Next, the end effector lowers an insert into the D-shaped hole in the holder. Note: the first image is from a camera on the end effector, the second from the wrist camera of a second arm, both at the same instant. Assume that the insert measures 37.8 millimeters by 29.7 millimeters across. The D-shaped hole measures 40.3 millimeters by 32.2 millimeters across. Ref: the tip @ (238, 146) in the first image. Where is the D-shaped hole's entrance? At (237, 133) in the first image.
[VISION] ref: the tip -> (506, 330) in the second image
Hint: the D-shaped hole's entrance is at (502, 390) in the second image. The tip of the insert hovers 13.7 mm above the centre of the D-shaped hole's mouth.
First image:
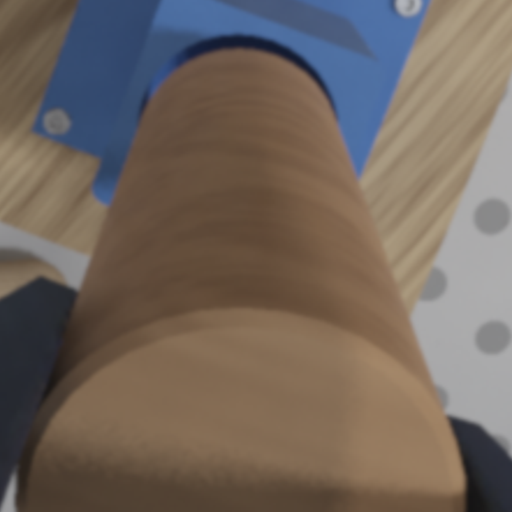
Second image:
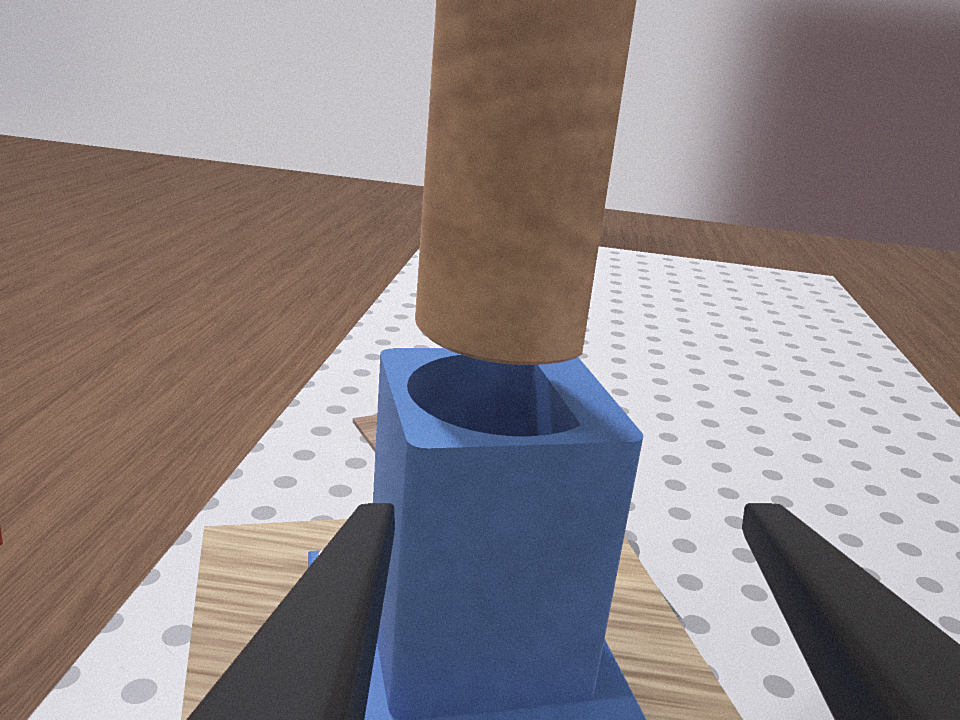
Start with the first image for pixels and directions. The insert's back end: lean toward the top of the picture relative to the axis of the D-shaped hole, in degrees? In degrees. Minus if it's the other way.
0
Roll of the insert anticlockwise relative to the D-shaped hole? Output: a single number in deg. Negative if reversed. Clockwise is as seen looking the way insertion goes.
0
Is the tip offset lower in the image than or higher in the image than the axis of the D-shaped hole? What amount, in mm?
0.5 mm higher
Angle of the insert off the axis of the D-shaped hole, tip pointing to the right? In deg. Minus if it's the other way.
0
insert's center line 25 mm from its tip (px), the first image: (238, 179)
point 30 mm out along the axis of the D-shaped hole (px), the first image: (237, 170)
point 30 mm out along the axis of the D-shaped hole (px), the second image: (518, 253)
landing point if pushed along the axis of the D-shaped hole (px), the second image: (499, 390)
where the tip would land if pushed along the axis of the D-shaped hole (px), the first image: (238, 131)
